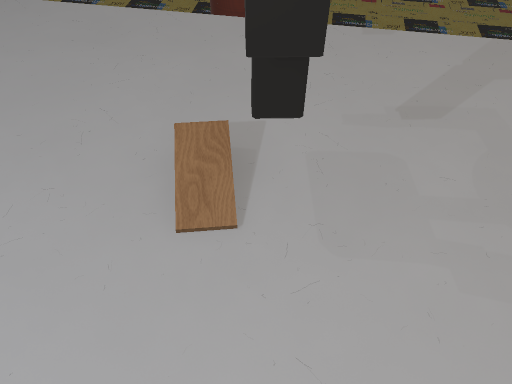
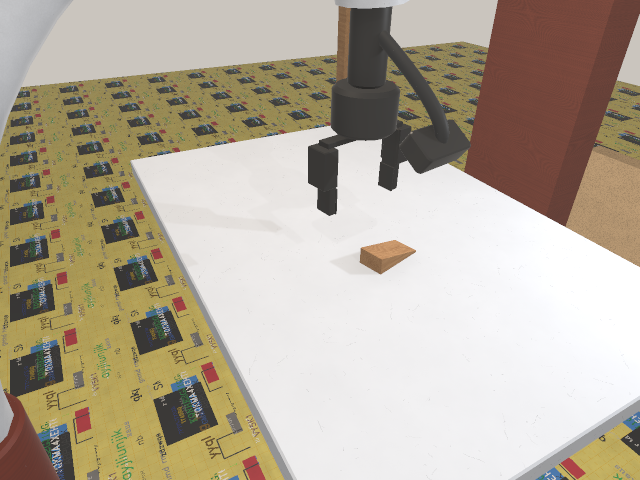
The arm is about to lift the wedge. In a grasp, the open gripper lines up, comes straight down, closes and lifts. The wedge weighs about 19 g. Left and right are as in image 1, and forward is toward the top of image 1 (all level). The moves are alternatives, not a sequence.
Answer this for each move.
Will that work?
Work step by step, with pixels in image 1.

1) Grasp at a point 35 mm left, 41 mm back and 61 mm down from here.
Open fingertips: (208, 139) and (201, 258)
Their height above the table: 14 mm
Way in: a finger hits the wedge at (191, 124).
Answer: No.

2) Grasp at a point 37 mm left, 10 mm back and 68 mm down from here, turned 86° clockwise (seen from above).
Open fingertips: (133, 166) and (279, 157)
Their height above the table: 8 mm
Way in: clear.
The fingers overlap it by 12 mm from their tips.
Width at the pads: 33 mm
Once gripped, the pads press on it head-on.
Weight: about 19 g
Center of mass: (204, 166), 4 mm horizontally from the middle of where it's gripped
The pads can hold that.
Answer: Yes.

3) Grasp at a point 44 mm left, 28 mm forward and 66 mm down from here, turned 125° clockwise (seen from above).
Open fingertips: (151, 100) and (257, 145)
Their height above the table: 10 mm
Way in: clear.
The fingers overlap it by 12 mm from their tips.
They only catch its edge, so the first finger pushes it aside.
Answer: No.
